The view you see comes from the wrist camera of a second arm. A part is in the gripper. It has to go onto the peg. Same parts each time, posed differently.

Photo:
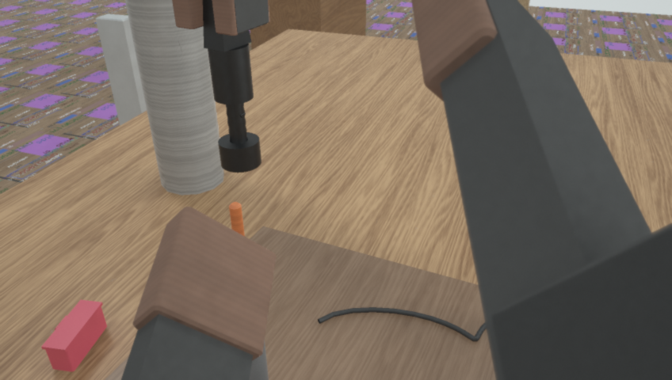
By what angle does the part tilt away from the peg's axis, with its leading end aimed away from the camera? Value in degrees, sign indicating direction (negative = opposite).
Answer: -1
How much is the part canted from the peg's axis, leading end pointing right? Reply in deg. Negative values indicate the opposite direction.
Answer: 0

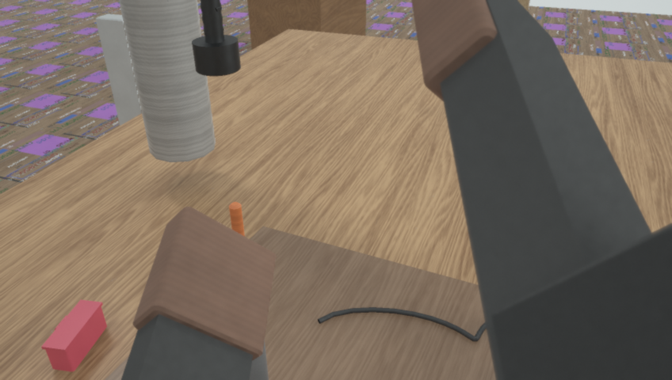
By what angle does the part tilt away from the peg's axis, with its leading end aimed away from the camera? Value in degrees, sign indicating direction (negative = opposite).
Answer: 0
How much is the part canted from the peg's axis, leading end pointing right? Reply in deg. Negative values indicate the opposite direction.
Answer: 0

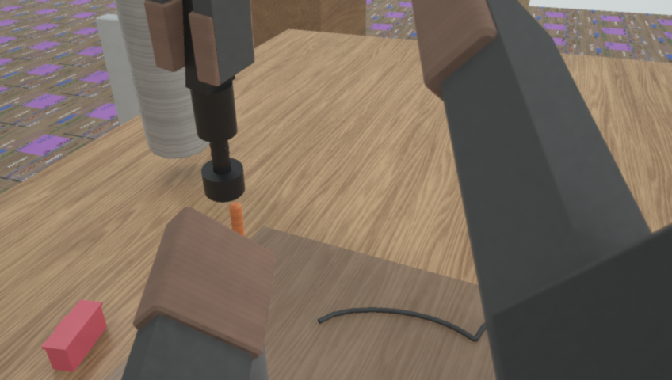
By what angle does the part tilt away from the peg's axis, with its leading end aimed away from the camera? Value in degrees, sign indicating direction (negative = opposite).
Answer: +9
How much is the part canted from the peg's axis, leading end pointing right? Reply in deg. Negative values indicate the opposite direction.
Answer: 0

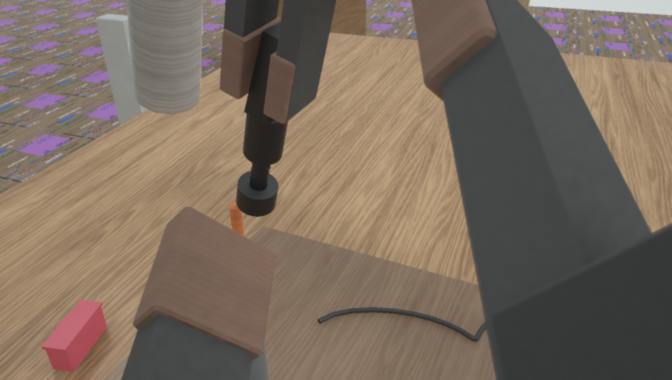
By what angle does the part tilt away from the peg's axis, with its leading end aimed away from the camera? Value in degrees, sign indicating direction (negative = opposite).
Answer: +17
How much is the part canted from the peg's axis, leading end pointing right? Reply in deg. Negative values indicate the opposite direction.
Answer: -9

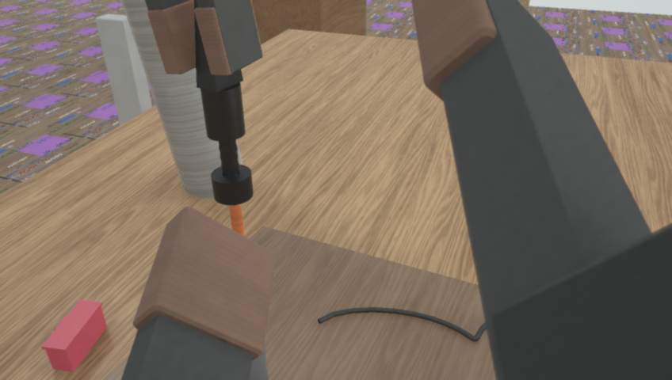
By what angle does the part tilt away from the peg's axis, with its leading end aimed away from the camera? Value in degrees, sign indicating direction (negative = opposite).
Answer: 0
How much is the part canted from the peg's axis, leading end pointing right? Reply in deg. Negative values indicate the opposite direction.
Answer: 0

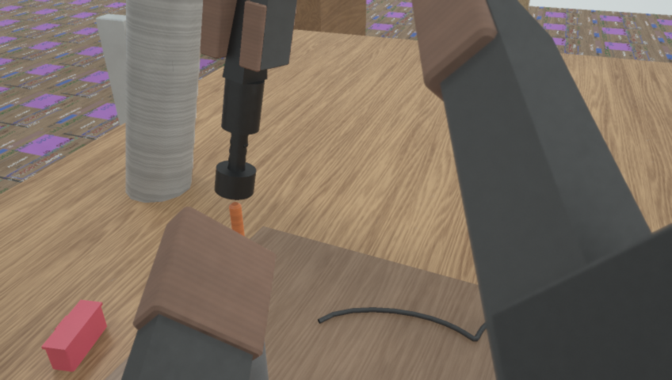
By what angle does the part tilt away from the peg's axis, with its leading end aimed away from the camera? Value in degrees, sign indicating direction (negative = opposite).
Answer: -2
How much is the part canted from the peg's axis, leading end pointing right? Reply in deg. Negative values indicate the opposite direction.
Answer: -11

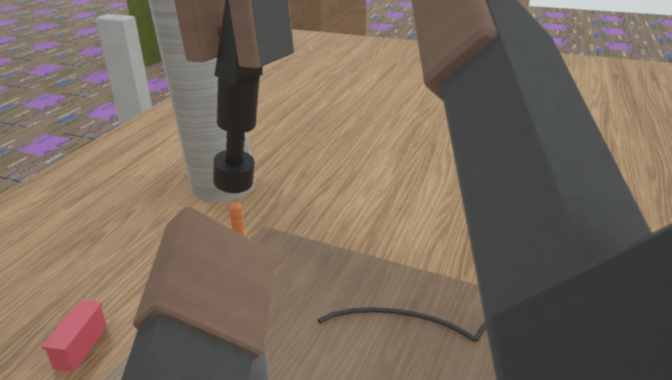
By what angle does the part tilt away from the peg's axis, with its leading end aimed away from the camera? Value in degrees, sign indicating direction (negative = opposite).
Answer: +9
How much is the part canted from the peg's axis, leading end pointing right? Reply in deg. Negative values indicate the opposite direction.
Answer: -8

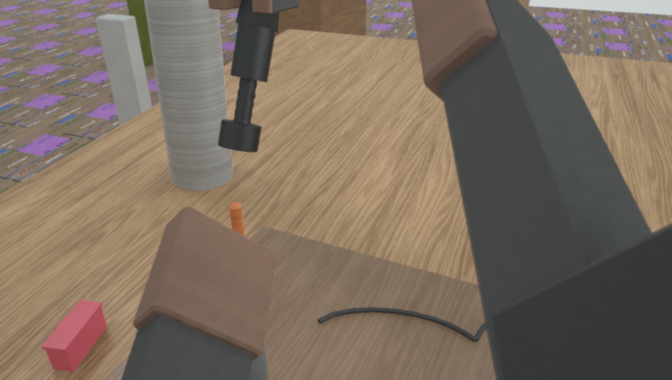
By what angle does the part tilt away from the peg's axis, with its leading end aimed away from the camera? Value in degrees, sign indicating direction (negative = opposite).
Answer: -18
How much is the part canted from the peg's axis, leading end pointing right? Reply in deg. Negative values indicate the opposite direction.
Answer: -15
